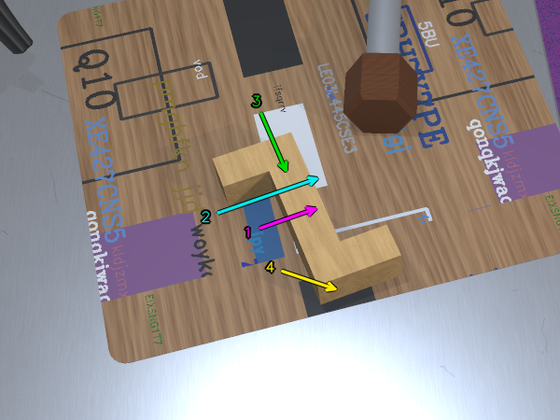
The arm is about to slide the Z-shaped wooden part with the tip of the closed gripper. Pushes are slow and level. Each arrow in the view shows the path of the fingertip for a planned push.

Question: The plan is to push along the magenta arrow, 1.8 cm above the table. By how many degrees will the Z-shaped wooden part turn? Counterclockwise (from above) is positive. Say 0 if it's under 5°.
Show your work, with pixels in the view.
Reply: The push goes from [260, 228] to [315, 208].
In the view, it goes mostly right.
The center of mass is at [305, 216].
The push's line passes through the center of mass.
Pushing right, through the center of mass, slides it with almost no turn.
Answer: 0
